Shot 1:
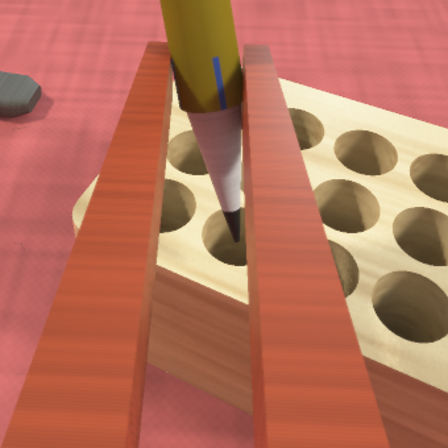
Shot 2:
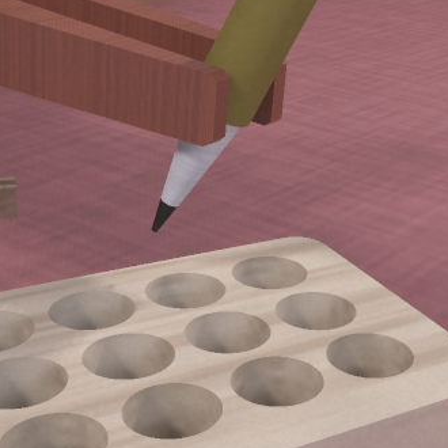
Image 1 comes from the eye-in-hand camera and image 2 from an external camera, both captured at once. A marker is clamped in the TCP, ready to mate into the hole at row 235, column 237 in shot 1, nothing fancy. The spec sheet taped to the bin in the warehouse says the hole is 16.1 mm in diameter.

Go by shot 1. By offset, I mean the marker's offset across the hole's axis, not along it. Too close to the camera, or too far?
Too close.

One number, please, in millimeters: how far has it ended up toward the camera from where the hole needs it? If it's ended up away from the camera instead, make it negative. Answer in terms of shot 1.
+9 mm

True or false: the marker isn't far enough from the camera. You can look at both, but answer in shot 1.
True

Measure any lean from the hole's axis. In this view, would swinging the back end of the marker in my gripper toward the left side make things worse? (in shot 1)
Yes

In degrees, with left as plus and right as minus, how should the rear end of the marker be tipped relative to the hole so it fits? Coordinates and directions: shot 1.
-13°

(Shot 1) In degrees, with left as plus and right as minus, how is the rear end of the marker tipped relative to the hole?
+13°

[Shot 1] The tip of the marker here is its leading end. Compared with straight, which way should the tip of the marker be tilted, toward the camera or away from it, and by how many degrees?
Away from the camera, 22°
